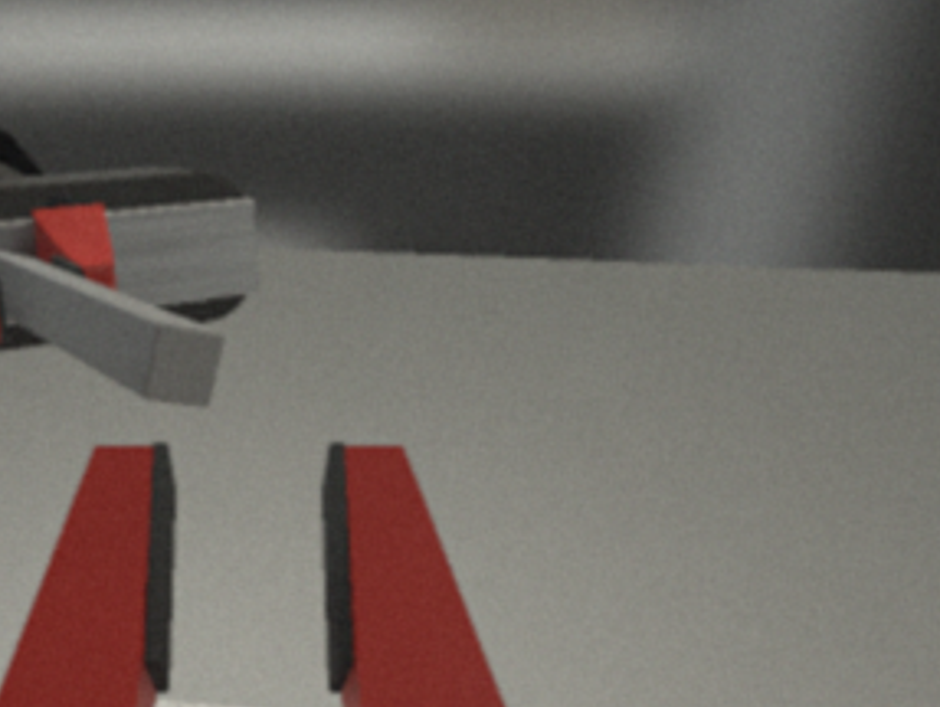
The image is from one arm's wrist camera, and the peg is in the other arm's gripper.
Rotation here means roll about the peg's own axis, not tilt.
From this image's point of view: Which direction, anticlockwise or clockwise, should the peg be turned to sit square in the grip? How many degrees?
18° anticlockwise

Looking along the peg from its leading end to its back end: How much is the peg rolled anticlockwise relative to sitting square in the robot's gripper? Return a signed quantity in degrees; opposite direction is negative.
-18

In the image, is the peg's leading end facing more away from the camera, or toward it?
Toward

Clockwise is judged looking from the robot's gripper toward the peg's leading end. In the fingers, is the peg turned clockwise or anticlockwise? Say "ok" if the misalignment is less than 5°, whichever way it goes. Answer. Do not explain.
Anticlockwise
